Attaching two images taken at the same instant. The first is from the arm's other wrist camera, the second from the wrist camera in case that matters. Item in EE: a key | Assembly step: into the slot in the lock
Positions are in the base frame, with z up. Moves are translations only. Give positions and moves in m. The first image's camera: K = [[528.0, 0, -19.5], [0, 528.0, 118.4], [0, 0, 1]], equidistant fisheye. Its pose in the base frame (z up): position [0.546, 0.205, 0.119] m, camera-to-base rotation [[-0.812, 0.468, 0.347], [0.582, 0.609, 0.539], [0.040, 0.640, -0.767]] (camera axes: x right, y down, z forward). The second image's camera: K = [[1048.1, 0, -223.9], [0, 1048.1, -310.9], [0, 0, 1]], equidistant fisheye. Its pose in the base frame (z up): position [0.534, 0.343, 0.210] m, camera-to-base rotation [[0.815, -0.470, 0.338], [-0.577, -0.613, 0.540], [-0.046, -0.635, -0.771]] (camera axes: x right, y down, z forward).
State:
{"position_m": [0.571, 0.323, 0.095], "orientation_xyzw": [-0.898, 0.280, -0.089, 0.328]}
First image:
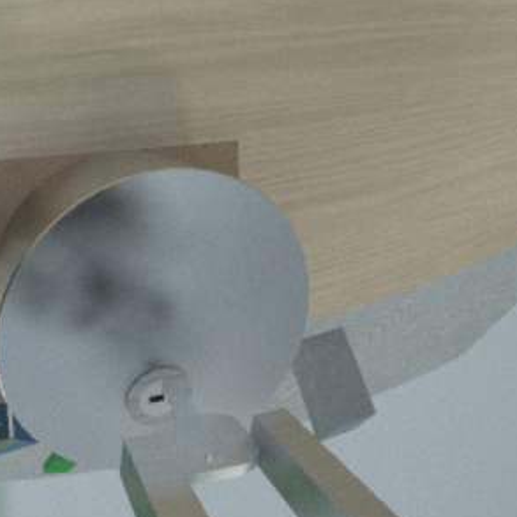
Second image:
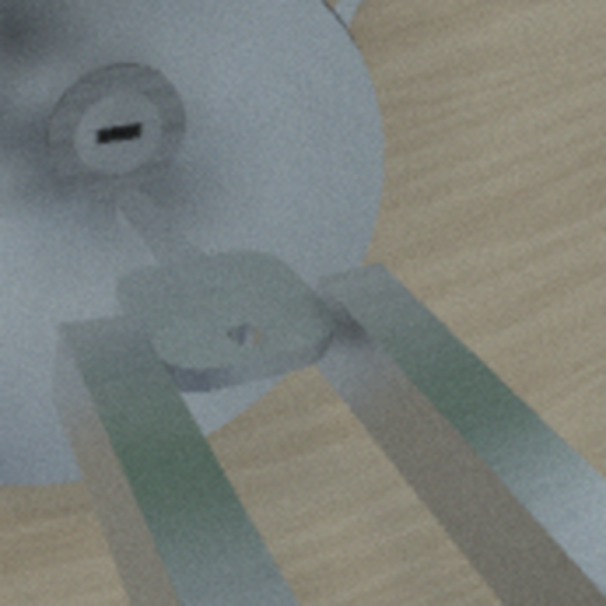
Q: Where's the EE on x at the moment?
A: 0.571 m
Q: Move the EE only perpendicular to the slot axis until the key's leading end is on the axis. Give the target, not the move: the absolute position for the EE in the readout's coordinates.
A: [0.574, 0.328, 0.100]
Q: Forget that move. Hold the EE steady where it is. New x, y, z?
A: [0.571, 0.323, 0.095]
